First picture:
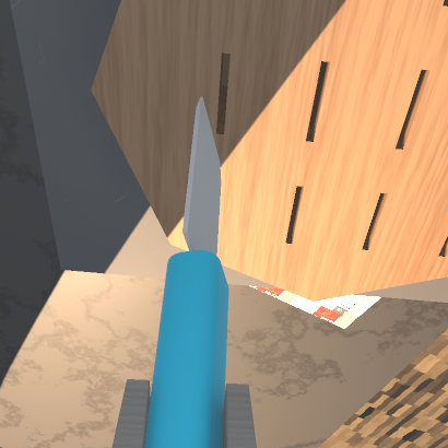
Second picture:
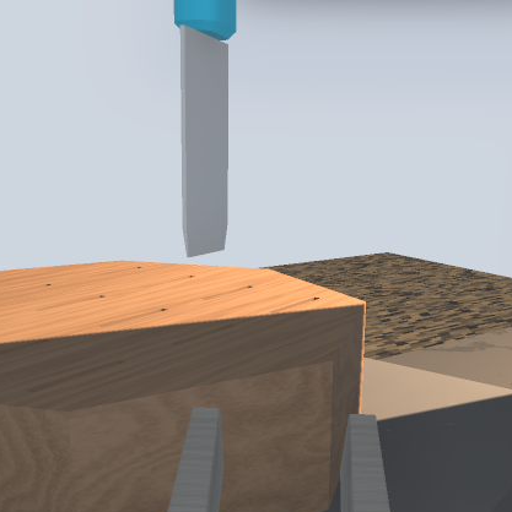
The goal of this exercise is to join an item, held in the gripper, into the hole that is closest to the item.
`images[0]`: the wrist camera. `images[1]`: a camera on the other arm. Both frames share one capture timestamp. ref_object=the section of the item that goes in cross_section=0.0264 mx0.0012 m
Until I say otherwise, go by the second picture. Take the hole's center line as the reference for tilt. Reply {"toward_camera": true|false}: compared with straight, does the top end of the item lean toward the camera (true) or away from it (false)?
{"toward_camera": false}
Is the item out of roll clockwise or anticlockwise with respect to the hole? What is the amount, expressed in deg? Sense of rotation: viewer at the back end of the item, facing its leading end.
16° anticlockwise
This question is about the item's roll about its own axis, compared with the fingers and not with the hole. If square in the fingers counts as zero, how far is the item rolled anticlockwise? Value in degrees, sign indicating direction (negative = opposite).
16
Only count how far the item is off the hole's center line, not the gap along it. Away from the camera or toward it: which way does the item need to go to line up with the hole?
away
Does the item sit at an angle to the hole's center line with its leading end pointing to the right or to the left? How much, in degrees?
1° left
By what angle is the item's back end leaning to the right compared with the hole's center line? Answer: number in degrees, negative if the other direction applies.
1
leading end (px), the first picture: (210, 131)
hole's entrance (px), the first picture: (222, 96)
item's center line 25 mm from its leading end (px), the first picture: (206, 184)
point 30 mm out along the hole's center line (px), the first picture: (217, 146)
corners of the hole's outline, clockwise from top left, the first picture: (221, 53), (230, 53), (223, 134), (216, 133)
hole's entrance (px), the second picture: (206, 333)
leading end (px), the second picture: (206, 253)
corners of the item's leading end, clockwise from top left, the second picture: (187, 257), (221, 249), (223, 250), (189, 257)
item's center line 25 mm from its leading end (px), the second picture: (206, 162)
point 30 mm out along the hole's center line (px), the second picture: (203, 233)
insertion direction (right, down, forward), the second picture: [-0.02, 0.95, 0.31]
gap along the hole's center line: 24.7 mm
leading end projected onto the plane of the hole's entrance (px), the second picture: (208, 336)
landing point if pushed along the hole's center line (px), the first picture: (215, 90)
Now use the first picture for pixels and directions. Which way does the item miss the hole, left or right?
left
